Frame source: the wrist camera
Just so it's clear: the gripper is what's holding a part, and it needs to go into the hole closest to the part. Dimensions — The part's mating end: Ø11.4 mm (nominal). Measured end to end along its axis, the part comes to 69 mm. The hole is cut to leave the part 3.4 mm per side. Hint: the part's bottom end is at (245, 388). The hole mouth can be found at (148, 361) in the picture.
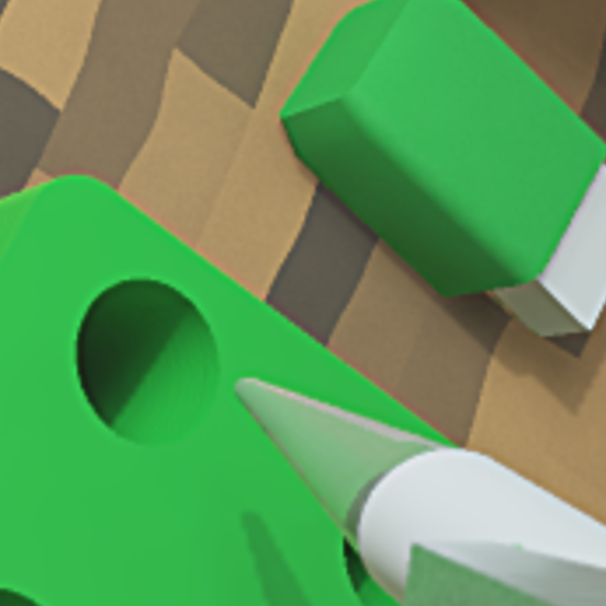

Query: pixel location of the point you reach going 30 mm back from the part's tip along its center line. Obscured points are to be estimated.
(416, 510)
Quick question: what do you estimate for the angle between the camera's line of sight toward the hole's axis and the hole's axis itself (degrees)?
37 degrees
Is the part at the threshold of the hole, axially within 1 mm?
No
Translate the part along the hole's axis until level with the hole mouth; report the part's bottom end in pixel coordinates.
(141, 399)
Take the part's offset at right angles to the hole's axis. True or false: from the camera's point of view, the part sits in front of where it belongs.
True
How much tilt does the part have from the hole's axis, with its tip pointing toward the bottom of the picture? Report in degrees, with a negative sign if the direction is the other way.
-20
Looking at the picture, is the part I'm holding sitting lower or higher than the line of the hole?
lower
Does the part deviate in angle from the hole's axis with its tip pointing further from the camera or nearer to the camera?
Further
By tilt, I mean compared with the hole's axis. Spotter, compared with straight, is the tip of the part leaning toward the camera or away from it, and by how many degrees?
Away from the camera, 19°
